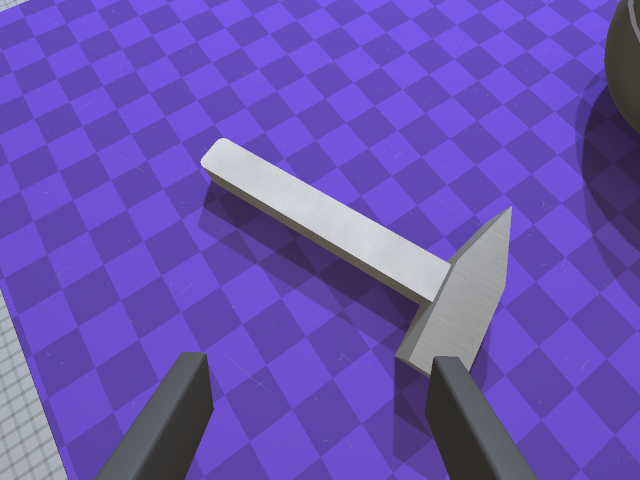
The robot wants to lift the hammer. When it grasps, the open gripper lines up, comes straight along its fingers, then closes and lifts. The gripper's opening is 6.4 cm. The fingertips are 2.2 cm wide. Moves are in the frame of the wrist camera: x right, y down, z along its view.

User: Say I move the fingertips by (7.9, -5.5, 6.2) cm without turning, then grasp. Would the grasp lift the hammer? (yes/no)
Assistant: no

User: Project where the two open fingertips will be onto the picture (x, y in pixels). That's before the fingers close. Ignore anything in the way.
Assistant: (410, 214) and (536, 216)
